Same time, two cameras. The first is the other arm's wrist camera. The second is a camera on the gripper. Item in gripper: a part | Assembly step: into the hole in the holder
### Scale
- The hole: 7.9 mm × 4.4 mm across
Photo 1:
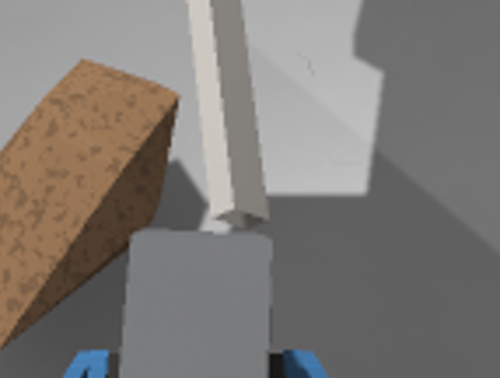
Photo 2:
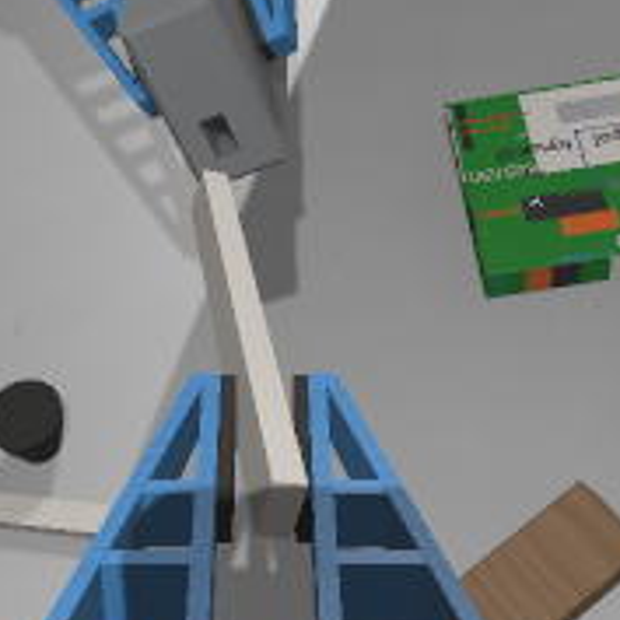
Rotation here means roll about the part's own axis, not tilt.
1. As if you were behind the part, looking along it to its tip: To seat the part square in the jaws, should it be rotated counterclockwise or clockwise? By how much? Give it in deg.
Counterclockwise, 15 deg

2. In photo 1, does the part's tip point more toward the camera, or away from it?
Toward

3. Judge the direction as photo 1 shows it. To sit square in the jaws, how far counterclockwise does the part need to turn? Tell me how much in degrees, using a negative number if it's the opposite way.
-15
